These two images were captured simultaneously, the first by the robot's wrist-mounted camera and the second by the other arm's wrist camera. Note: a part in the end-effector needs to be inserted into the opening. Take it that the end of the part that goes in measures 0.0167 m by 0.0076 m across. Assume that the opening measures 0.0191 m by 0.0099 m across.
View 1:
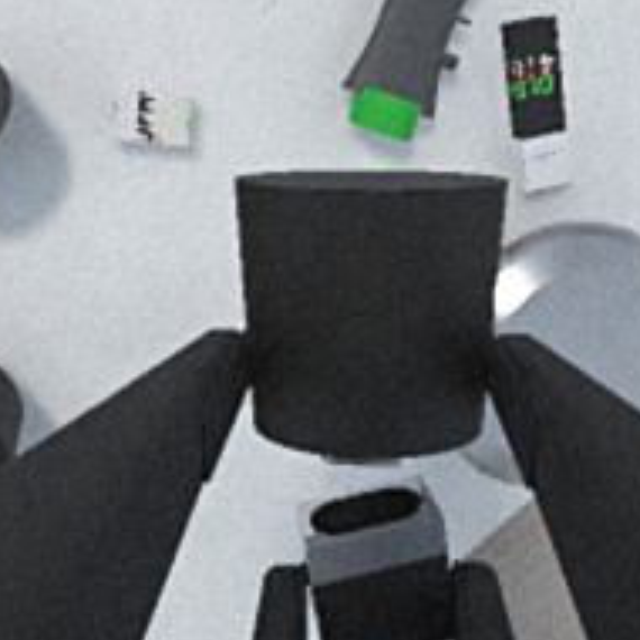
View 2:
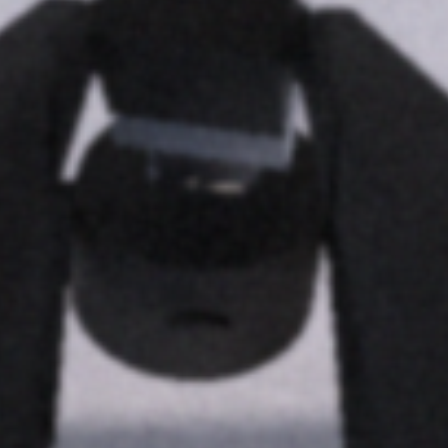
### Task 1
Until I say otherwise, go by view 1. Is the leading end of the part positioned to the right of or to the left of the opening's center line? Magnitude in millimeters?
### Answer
2 mm right
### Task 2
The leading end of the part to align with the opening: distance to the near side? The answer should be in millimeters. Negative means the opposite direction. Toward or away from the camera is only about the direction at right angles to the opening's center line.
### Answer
-1
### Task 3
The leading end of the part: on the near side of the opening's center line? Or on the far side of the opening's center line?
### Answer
Near side
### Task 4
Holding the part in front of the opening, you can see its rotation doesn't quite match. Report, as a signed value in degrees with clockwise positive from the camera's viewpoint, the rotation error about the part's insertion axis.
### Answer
+12.7 degrees
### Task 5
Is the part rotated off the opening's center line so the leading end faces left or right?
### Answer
Left
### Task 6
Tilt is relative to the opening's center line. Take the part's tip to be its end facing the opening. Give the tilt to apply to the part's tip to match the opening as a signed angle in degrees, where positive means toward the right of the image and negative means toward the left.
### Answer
+8.5°
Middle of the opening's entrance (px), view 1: [366, 509]
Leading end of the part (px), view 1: [367, 456]
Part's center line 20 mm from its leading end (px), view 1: [368, 341]
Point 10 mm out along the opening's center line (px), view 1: [358, 457]
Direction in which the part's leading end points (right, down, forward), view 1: [0.00, 0.99, 0.17]
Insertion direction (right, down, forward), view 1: [0.14, 0.96, 0.22]
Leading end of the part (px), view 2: [206, 160]
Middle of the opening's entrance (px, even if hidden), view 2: [210, 111]
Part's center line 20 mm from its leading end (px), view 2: [199, 222]
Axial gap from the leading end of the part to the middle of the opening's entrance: 11 mm
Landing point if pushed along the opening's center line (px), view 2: [199, 118]
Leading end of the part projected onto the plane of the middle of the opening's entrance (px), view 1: [375, 512]
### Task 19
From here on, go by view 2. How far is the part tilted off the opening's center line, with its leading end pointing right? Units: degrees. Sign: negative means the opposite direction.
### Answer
7.8
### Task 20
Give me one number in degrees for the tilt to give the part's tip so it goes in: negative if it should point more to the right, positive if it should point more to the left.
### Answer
+7.8°
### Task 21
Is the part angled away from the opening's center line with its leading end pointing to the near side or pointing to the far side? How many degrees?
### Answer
4.5° to the near side
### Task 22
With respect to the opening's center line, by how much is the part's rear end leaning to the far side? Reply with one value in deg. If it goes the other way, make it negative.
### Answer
4.5
